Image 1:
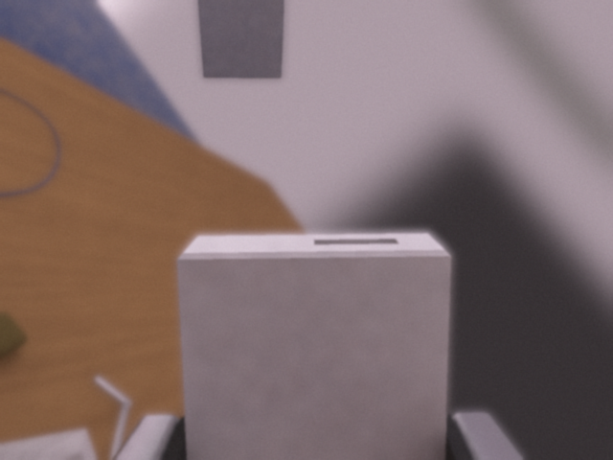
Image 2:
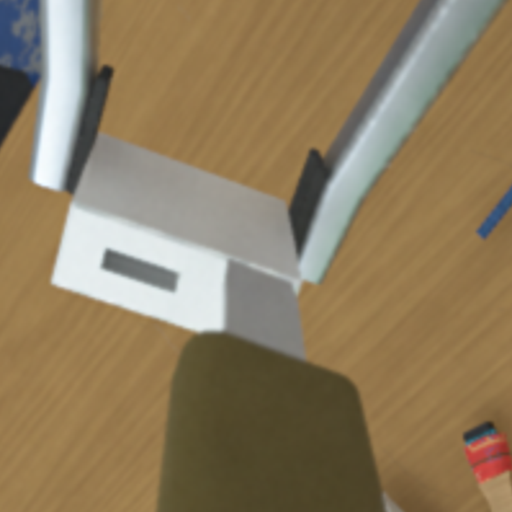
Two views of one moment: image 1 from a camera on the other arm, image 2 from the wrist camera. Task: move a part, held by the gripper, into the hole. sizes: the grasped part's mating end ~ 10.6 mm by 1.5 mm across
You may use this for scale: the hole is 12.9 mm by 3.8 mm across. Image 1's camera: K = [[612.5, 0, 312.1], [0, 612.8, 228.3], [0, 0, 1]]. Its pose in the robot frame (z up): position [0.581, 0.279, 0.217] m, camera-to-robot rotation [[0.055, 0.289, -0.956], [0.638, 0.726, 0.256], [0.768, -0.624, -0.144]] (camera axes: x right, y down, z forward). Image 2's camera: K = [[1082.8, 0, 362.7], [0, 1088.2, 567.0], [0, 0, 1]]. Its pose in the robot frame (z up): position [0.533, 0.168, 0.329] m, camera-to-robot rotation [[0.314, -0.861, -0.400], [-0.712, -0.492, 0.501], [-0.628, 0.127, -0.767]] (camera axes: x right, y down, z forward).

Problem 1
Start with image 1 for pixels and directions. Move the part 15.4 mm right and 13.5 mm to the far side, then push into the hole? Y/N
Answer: Yes. It's already straight, so go ahead.
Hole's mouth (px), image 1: (355, 241)
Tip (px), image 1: (242, 78)
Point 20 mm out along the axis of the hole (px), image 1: (356, 109)
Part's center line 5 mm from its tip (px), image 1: (242, 37)
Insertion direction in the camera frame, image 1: [0.01, 0.98, 0.19]
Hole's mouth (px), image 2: (140, 270)
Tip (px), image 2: (259, 272)
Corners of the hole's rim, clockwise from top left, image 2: (105, 247), (181, 272), (175, 293), (99, 268)
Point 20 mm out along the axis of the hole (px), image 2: (133, 313)
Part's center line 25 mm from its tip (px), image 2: (263, 335)
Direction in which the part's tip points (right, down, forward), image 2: [-0.10, -0.54, 0.83]
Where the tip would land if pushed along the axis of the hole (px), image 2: (254, 225)
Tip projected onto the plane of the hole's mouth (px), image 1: (248, 264)
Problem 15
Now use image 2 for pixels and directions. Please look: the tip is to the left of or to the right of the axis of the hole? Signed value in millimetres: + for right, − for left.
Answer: 18.3
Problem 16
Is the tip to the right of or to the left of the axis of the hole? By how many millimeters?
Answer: Right, 18.3 mm
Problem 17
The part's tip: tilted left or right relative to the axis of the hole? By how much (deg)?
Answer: Right, 1°
